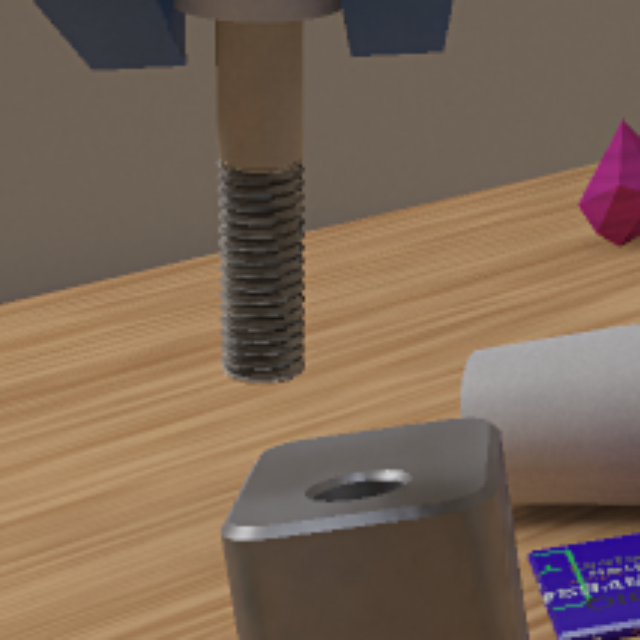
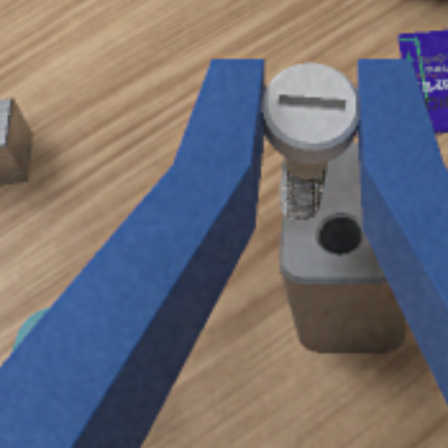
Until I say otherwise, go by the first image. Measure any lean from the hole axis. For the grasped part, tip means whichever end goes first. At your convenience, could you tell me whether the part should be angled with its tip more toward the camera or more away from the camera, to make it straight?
Toward
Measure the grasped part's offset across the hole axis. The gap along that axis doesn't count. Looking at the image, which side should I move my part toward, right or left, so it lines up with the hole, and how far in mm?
Right, 7.1 mm
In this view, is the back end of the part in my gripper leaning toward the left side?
No
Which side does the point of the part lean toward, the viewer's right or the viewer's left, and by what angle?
The viewer's left, 8°
